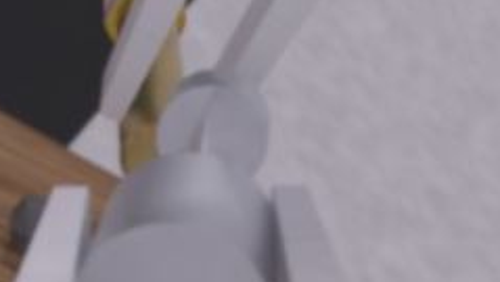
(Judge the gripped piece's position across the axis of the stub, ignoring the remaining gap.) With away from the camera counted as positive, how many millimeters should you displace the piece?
6.2 mm
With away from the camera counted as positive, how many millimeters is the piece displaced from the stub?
-6.2 mm
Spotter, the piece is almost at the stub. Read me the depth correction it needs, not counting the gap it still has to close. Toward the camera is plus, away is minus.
-6.2 mm
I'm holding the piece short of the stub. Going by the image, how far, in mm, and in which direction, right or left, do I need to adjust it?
9.3 mm, left
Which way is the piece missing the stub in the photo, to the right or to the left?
It's missing it to the right.
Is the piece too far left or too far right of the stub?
right
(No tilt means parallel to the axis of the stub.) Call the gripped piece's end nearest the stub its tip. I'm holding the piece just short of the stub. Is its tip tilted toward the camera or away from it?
Away from the camera.
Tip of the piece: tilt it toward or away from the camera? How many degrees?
Toward, 7°
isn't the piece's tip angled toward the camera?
no
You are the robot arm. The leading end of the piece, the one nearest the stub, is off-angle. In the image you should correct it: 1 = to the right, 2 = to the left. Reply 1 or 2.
2
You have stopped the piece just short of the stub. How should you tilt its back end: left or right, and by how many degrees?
Right, 8°
